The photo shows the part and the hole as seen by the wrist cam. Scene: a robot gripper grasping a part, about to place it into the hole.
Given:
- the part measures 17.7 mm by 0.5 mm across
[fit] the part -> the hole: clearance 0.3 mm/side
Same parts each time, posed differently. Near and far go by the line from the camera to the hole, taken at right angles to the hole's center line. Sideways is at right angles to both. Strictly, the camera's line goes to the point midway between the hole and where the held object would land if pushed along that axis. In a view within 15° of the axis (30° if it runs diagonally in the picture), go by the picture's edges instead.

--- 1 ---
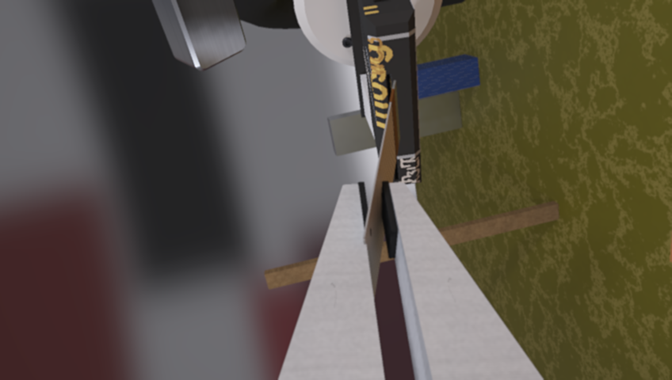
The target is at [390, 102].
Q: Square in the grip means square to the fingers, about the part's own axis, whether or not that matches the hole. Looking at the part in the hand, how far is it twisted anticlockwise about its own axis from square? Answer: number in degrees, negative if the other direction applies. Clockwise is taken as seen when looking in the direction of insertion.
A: +8

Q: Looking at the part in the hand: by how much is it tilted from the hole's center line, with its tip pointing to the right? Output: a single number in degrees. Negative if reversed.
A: +13
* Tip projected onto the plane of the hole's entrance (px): [388, 79]
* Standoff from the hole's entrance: 17.0 mm

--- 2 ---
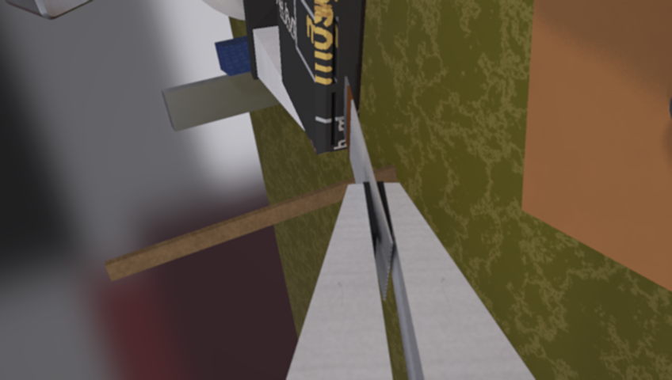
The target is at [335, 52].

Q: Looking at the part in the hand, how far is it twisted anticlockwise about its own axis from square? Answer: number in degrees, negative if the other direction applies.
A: -1

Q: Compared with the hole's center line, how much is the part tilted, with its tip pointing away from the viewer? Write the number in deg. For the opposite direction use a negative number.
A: +5

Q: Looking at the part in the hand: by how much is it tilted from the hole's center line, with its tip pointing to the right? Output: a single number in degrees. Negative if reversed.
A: +10
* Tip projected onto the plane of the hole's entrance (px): [337, 92]
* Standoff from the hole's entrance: 6.4 mm

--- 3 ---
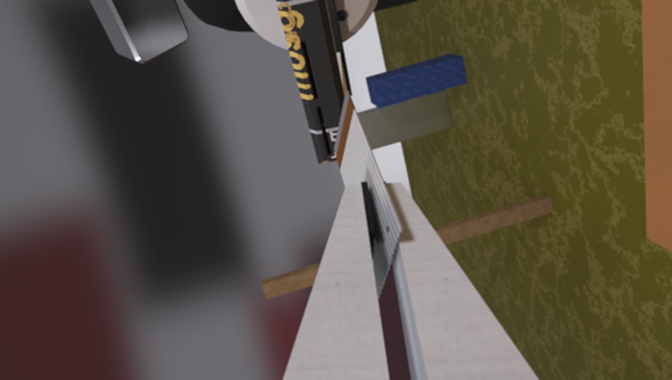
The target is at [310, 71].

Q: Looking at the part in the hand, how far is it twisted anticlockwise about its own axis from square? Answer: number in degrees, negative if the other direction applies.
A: -11

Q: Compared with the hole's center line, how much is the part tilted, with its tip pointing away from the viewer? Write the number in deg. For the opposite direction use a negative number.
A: +1

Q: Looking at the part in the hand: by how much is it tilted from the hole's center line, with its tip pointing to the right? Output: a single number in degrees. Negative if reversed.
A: -4
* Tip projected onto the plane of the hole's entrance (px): [334, 85]
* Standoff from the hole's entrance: 20.0 mm

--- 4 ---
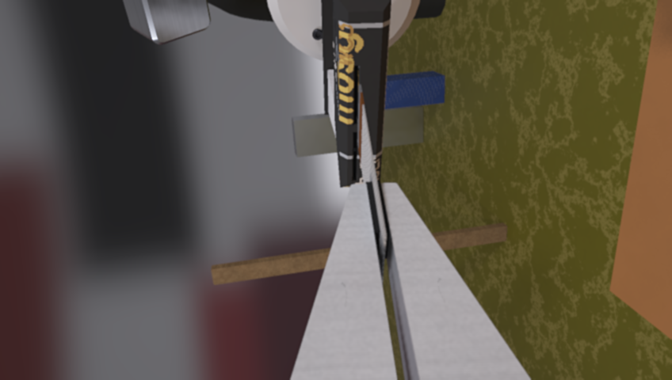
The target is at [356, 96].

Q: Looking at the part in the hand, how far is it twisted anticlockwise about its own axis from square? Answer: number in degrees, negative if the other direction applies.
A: 0

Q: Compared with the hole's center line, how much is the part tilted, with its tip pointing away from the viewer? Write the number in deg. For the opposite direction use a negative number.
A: 0

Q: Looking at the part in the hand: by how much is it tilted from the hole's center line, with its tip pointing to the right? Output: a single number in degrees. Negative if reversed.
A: 0
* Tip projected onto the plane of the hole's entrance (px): [356, 96]
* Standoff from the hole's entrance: 9.3 mm

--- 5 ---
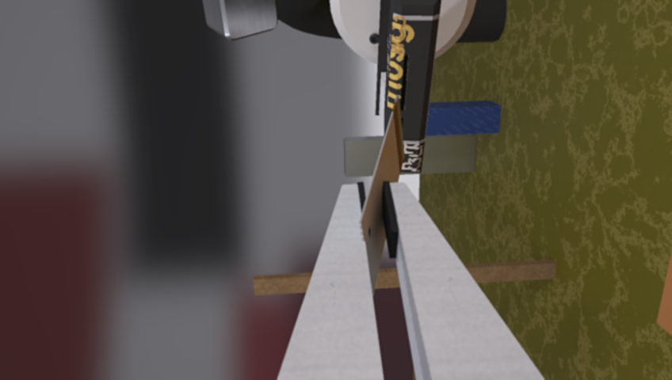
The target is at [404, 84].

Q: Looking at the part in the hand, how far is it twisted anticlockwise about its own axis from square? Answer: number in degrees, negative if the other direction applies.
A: +9

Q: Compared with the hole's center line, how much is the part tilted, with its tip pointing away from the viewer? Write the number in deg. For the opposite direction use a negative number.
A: +4

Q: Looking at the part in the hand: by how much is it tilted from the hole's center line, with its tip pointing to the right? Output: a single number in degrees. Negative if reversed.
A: +8
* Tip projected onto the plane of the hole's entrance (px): [398, 84]
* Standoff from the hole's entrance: 25.2 mm

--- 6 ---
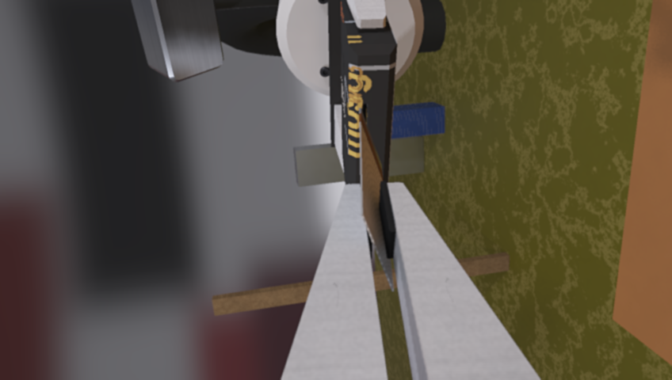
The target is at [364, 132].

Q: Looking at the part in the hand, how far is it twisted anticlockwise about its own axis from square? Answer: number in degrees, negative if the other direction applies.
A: +19

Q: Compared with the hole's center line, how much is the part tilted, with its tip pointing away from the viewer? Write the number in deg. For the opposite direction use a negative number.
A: +9

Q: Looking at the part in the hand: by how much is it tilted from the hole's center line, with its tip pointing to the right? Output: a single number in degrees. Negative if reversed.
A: +3
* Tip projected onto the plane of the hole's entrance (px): [366, 115]
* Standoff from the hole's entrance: 12.5 mm

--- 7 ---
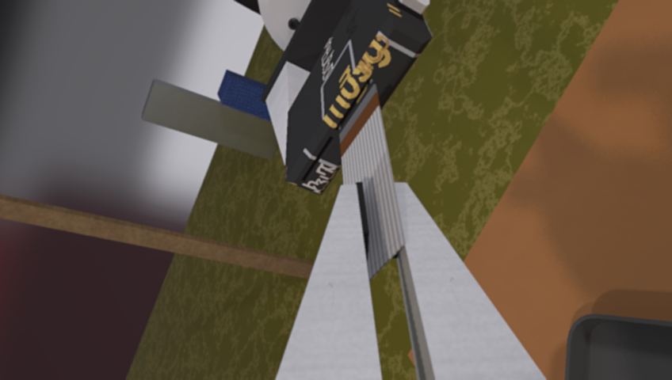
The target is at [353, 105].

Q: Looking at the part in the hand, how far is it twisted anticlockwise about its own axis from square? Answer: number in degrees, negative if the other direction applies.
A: -30

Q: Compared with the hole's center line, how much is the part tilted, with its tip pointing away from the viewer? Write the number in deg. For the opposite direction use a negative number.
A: -2

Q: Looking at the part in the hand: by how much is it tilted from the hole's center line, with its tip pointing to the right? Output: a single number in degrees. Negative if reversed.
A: +1
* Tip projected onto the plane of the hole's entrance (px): [354, 96]
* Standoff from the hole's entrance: 7.2 mm
